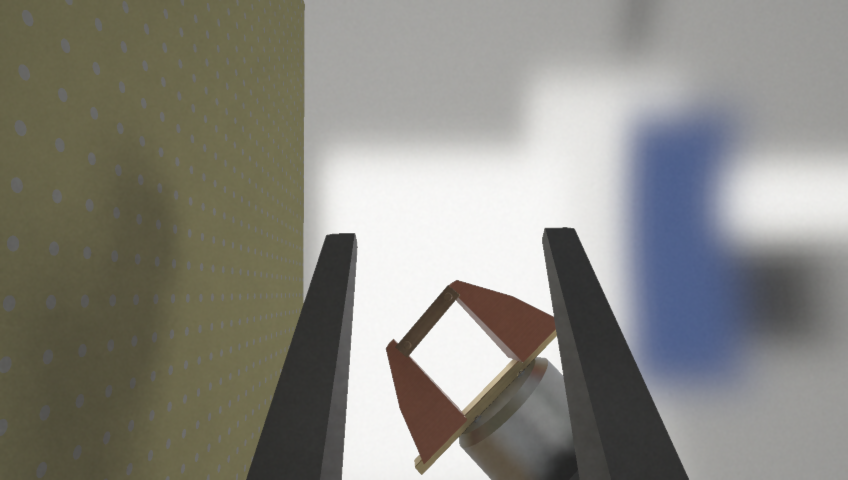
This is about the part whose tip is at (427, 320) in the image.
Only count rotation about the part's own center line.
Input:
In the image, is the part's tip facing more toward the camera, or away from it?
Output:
toward
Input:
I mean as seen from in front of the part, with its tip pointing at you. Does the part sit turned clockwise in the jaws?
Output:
no
